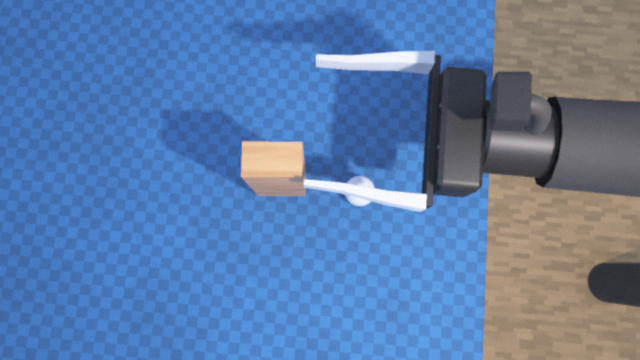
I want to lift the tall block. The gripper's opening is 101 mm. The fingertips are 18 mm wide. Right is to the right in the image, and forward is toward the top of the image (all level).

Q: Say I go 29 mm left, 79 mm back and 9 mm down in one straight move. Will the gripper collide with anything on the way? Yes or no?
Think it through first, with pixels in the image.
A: Path of the gripper's tip: (310, 121) to (274, 216)
Height above the table: 128 mm to 120 mm
After 72 mm, a finger hits the tall block at (302, 142).
Answer: Yes
